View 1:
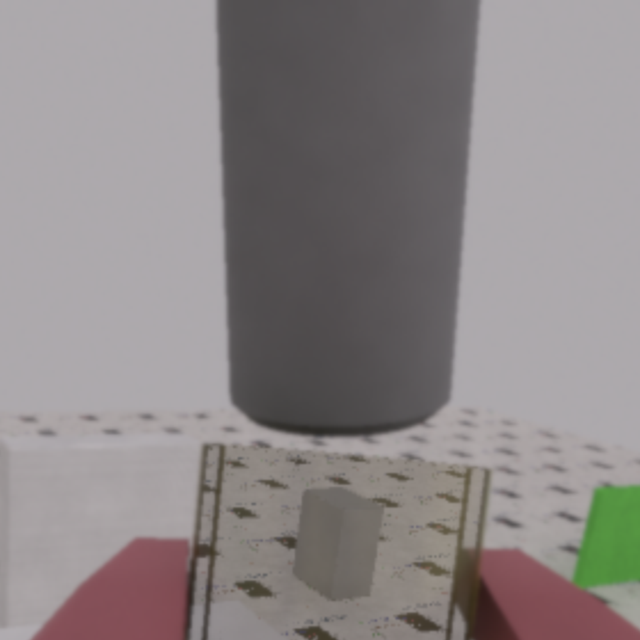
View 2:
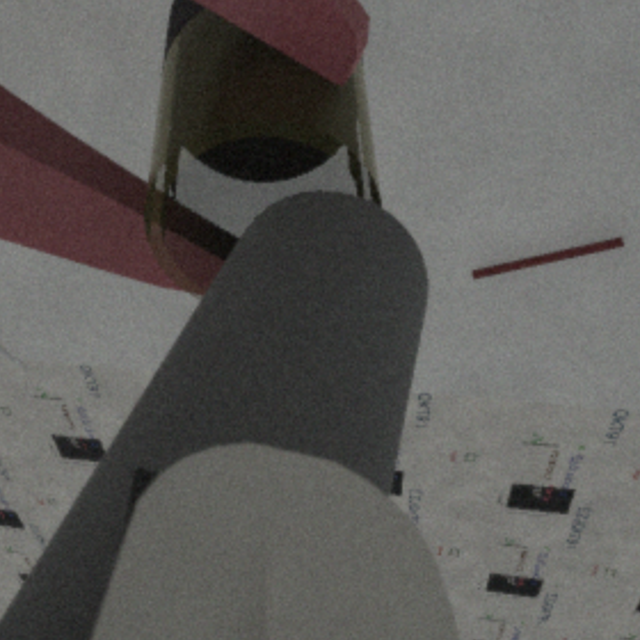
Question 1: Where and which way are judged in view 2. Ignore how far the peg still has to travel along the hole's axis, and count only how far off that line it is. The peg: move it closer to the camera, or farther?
Closer
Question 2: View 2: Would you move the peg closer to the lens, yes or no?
Yes
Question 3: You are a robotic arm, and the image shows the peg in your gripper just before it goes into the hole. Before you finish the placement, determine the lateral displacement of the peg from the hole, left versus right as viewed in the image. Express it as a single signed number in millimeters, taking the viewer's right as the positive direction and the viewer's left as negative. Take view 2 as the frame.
+9.2 mm
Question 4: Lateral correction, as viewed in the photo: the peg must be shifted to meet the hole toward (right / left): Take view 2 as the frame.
Left
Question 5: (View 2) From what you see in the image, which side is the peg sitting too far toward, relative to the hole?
The right
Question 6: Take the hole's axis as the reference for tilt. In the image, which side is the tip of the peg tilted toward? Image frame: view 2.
Right
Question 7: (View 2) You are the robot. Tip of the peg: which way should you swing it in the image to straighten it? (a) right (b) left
b
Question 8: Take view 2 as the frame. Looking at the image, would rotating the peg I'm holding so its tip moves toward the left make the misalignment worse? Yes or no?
No
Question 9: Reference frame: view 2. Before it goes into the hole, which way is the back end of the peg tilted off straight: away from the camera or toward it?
The back end is tilted 15.6° toward the camera.
